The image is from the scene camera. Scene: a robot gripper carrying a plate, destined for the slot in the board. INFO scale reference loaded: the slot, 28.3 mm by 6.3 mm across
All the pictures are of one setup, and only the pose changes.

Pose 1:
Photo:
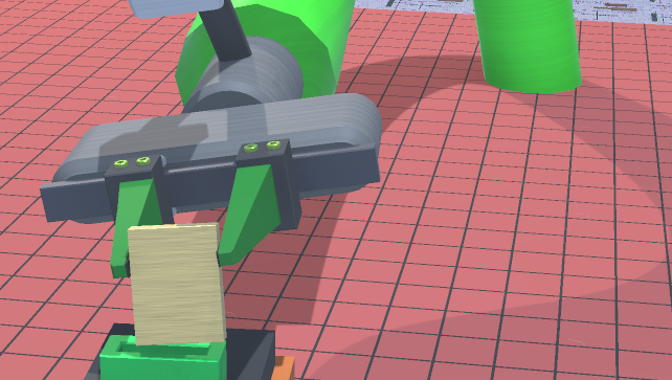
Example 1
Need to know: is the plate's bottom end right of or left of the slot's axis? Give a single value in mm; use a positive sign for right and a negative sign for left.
5.7

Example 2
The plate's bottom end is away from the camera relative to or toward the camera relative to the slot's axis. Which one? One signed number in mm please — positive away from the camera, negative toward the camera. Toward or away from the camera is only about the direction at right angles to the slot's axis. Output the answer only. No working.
-4.7

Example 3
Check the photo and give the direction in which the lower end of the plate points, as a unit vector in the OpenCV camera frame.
[0.05, 0.99, 0.11]

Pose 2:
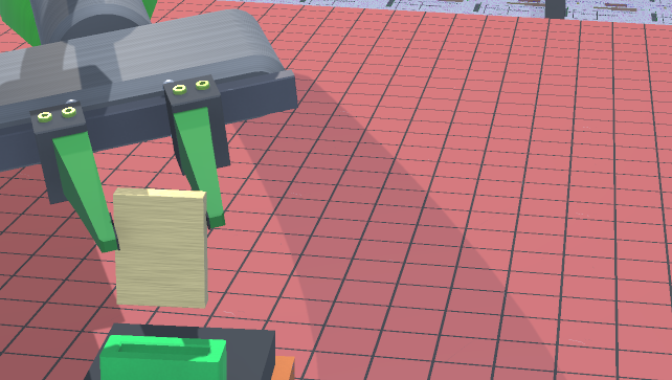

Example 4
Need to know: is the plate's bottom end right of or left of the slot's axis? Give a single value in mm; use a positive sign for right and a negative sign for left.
0.1

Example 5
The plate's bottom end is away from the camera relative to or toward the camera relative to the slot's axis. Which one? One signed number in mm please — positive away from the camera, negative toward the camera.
0.1

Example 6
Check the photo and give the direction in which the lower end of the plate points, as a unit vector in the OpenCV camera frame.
[-0.03, 0.95, 0.32]

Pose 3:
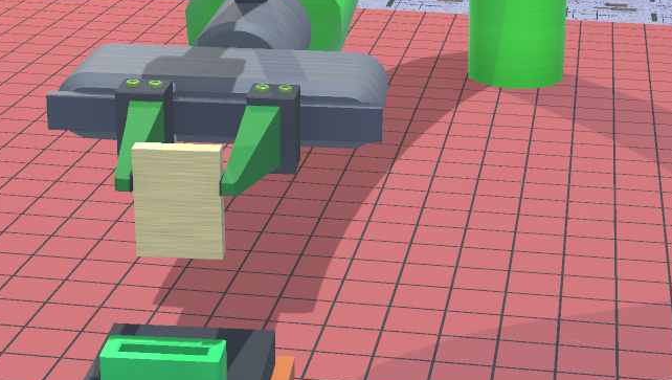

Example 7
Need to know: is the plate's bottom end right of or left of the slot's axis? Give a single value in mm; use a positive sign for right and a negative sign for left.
6.4

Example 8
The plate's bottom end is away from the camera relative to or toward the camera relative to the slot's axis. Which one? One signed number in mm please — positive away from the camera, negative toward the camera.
14.6

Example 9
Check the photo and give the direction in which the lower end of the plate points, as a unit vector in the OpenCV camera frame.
[-0.01, 0.94, 0.35]

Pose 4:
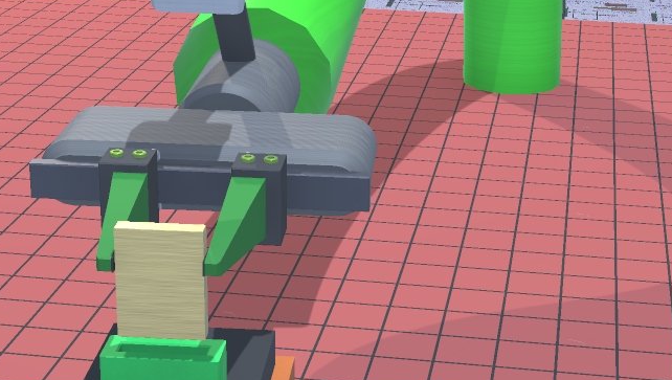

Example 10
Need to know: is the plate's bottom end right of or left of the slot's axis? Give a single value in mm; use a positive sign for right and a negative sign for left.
0.0

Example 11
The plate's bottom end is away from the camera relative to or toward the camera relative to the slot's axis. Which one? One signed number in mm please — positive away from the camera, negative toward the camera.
0.0

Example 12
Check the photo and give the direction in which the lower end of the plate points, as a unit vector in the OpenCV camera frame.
[-0.02, 0.95, 0.32]

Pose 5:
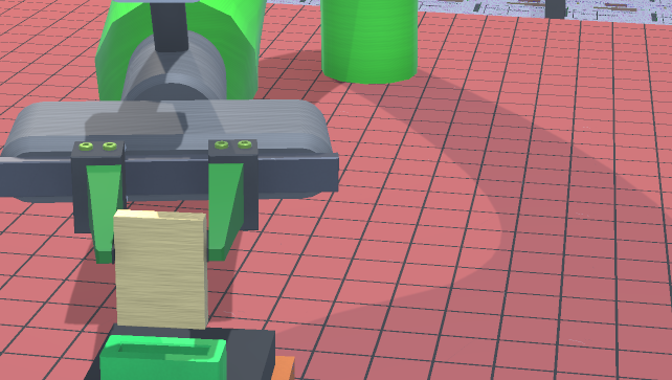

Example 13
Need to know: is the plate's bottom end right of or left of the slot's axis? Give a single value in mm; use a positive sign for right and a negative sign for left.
0.0

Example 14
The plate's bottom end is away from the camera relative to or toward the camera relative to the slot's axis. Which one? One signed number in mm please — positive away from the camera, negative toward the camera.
0.1

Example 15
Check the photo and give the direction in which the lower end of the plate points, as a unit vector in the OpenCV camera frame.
[-0.02, 0.94, 0.33]

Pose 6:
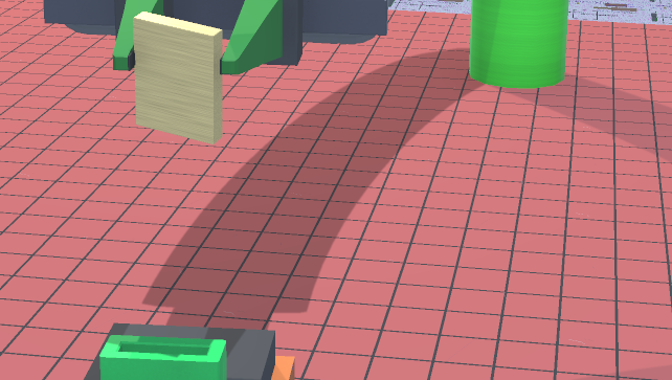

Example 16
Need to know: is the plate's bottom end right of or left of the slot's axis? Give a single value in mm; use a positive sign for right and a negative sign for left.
6.7

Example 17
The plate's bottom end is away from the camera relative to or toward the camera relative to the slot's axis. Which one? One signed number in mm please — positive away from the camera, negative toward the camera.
18.2

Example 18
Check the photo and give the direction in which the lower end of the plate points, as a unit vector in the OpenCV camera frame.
[-0.05, 0.87, 0.48]
